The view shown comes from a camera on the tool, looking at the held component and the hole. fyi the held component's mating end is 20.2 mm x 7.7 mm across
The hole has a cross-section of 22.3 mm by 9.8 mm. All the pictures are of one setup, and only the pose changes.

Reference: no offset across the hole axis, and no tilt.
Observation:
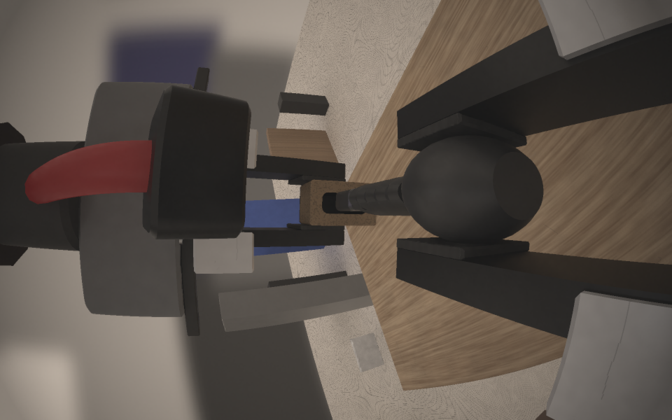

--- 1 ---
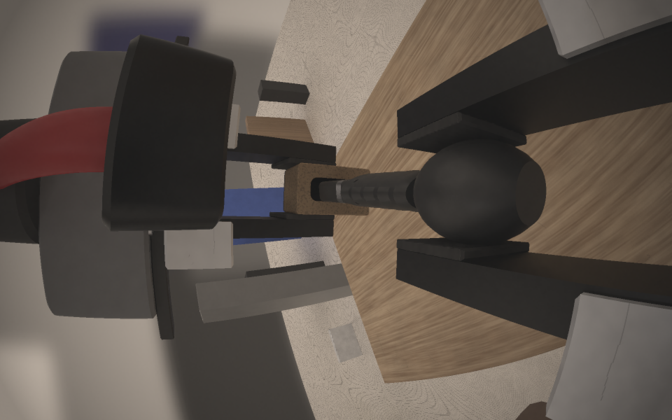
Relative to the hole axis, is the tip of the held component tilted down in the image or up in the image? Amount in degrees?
up, 3°
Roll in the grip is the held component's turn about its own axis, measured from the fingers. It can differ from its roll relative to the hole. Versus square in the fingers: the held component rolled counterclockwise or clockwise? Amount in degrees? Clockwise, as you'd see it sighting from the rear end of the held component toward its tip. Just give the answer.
counterclockwise, 9°
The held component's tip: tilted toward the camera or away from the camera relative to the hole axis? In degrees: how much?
toward, 5°
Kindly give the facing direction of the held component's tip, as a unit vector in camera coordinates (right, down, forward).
[-0.47, -0.07, 0.88]

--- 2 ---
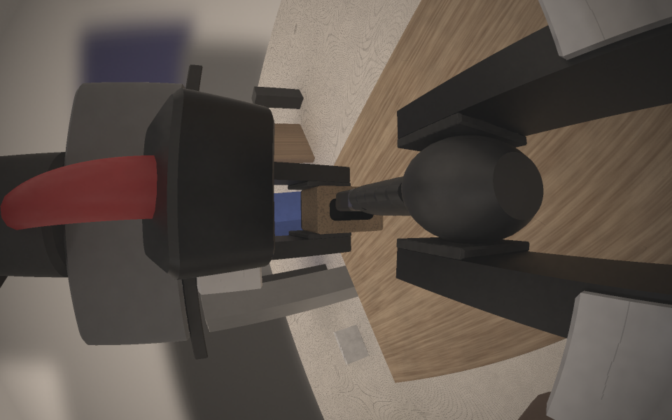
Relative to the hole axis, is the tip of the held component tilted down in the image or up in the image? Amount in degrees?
down, 1°
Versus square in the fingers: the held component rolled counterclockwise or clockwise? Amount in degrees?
0°
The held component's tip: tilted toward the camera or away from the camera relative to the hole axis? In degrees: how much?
away, 5°
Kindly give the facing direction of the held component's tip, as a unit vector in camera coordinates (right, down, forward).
[-0.32, 0.01, 0.95]

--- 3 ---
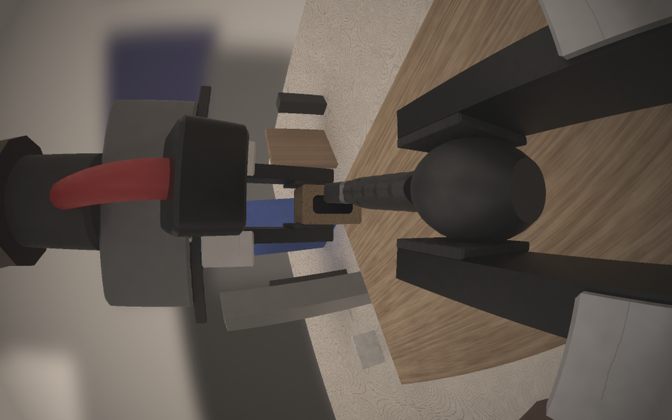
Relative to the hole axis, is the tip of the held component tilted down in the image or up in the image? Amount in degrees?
up, 4°
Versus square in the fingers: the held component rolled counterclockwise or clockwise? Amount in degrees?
0°
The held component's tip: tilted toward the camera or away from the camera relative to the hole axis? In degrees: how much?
toward, 6°
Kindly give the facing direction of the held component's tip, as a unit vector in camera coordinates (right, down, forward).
[-0.43, -0.04, 0.90]

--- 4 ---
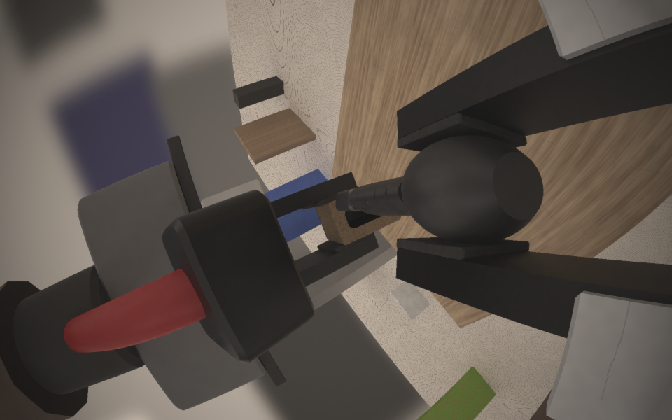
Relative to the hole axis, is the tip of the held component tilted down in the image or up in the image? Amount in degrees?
0°
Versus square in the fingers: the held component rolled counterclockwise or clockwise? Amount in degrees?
0°
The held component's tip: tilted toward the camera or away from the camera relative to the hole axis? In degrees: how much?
0°
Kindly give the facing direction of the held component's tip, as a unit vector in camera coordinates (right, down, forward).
[-0.32, 0.01, 0.95]

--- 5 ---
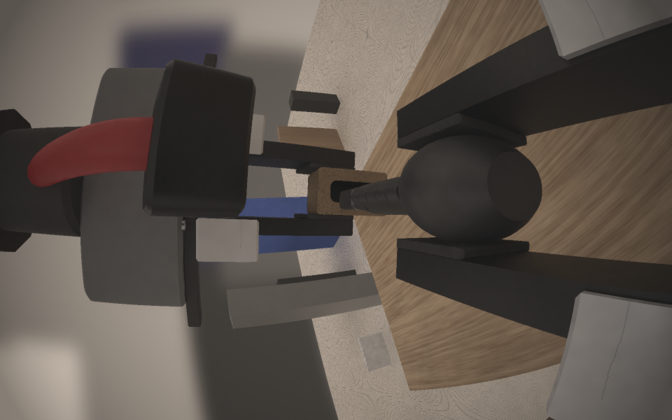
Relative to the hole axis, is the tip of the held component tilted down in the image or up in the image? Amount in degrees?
0°
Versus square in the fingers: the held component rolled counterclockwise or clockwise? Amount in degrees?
0°
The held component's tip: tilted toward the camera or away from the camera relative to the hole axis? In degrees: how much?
0°
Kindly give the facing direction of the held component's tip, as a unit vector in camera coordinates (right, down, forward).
[-0.28, 0.01, 0.96]

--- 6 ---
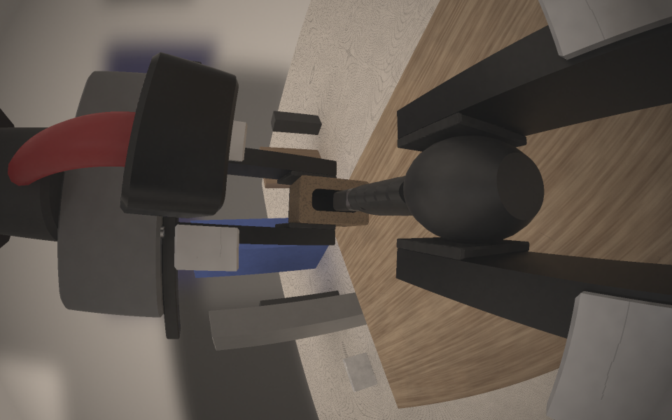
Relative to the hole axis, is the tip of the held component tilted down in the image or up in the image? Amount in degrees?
up, 4°
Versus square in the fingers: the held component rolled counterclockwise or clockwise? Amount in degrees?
0°
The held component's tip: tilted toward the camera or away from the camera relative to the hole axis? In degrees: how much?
away, 1°
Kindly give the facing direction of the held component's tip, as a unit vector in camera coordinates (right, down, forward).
[-0.34, 0.01, 0.94]

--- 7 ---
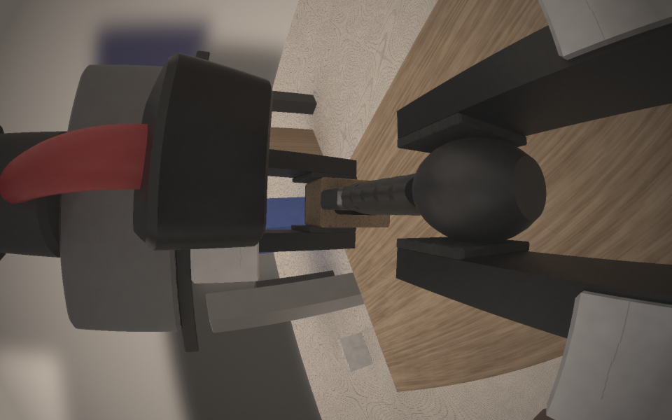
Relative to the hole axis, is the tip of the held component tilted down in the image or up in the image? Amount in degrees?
up, 1°
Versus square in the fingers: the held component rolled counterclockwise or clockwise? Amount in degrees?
0°
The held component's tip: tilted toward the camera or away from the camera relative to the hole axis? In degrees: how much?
toward, 6°
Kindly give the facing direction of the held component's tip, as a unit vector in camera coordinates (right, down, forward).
[-0.46, 0.01, 0.89]
